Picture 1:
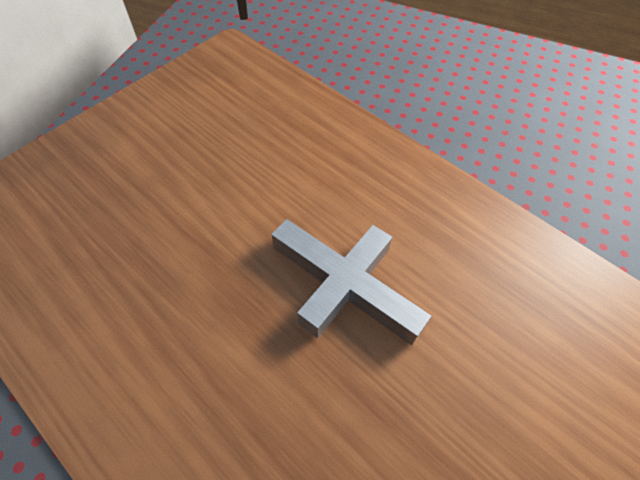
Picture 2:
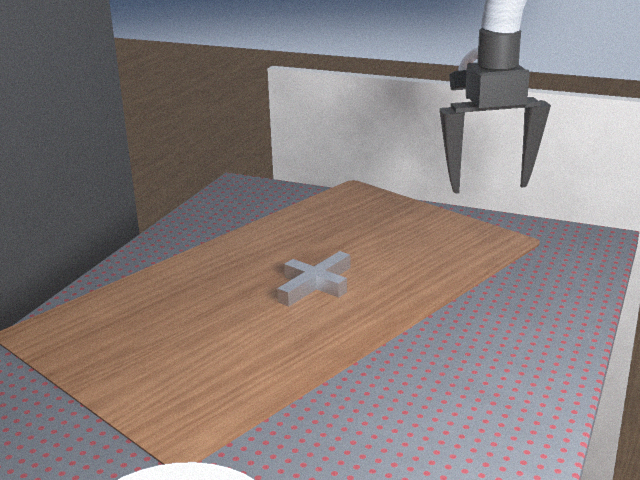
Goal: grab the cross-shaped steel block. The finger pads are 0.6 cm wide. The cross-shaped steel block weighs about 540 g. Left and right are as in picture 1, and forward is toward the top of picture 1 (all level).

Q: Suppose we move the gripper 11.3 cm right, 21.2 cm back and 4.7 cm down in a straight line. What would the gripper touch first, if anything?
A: Nothing
